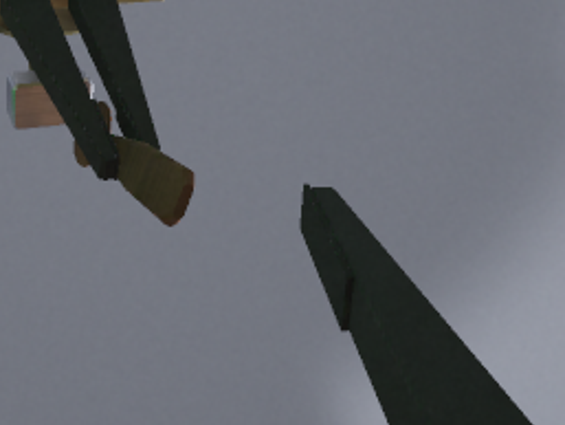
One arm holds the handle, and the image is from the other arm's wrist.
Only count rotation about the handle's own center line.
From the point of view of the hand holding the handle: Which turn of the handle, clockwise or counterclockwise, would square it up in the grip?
clockwise

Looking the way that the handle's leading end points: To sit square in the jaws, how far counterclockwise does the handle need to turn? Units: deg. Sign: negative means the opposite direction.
-26

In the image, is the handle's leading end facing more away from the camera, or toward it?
toward

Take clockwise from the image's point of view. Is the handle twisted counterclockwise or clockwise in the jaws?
clockwise

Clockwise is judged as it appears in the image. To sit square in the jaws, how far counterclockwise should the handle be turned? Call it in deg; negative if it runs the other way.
26
